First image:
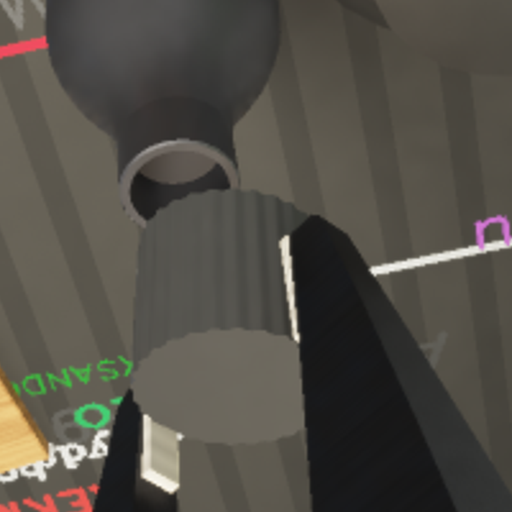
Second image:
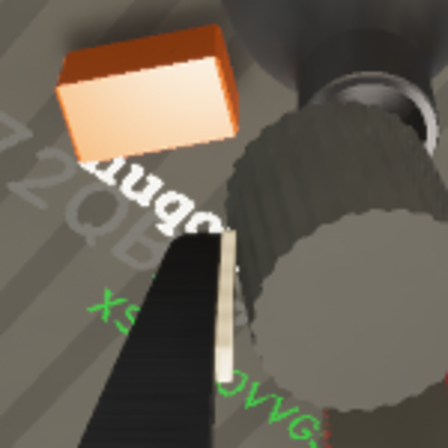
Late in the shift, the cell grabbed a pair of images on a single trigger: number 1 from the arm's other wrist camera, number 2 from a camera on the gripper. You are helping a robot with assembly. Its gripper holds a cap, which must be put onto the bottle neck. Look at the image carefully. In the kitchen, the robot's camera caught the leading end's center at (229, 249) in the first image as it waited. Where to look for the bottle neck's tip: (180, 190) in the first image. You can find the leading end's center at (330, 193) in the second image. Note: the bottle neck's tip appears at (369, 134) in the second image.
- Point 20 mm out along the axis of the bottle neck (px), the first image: (191, 300)
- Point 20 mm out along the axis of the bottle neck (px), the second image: (381, 248)
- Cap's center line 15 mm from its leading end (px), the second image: (362, 286)
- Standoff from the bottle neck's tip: 14.3 mm
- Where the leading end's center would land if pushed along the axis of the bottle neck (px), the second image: (325, 116)
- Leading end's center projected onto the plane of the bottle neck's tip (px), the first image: (218, 175)
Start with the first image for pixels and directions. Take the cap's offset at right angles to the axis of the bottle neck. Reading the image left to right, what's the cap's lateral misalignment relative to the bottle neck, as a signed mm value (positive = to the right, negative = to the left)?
+5.5 mm
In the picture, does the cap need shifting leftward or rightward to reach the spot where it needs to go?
It needs shifting leftward.
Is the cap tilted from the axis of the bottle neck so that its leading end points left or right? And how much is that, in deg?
Right, 6°
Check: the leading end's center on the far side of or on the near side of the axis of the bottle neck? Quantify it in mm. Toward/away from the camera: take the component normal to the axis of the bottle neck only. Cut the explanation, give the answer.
Near side, 1.9 mm
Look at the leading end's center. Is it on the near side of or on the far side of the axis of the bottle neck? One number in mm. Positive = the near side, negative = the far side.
1.9
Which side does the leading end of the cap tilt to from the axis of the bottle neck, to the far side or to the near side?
Near side
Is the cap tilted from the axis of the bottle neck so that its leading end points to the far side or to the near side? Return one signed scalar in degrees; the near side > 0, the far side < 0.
9
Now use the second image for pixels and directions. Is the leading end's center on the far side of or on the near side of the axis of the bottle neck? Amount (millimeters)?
Near side, 3.0 mm
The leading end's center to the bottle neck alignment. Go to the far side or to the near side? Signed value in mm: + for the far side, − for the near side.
3.0
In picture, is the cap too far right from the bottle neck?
No
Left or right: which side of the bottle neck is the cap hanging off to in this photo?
left
